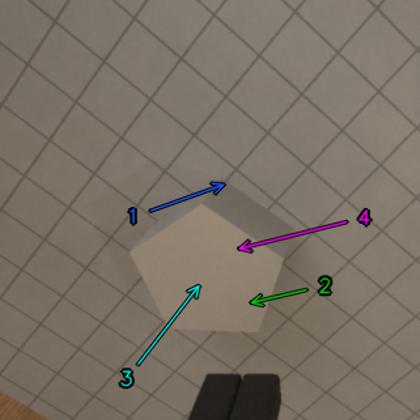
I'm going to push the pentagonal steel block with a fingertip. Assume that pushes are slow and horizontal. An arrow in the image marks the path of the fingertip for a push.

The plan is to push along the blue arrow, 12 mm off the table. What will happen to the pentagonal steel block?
It slides, and turns clockwise by about 10° (seen from above).

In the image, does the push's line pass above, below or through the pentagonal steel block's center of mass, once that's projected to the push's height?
Above it

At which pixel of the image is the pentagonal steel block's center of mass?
(218, 260)

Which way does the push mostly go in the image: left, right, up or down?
right

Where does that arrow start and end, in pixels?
From (150, 210) to (223, 184)
